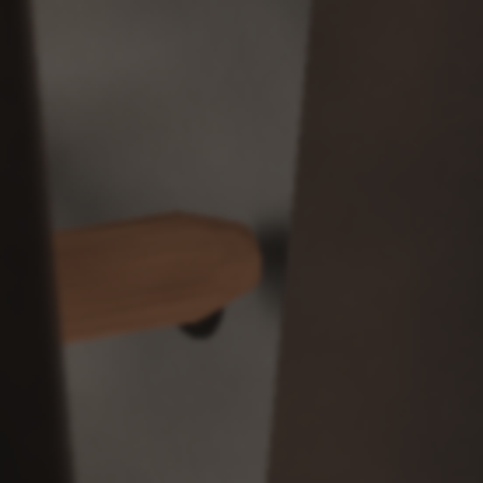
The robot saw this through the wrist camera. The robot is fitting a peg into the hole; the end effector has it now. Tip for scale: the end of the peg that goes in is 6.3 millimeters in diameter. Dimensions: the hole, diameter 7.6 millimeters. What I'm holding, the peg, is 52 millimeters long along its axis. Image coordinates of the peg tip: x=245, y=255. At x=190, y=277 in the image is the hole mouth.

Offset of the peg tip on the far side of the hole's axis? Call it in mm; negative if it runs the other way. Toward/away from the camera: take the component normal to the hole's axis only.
-8.6
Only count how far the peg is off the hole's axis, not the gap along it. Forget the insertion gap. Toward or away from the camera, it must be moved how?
Away from the camera
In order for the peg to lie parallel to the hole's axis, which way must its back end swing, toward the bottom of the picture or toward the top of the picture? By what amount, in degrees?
0°
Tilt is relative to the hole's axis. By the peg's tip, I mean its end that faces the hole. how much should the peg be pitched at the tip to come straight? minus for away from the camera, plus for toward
-7°
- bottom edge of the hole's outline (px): x=202, y=340
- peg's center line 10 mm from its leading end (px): x=82, y=283
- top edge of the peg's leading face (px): x=238, y=221
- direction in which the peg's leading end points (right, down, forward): [0.96, -0.13, 0.25]
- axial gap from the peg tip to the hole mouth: 1.3 mm
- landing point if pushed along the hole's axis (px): x=264, y=252
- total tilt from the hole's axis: 7°
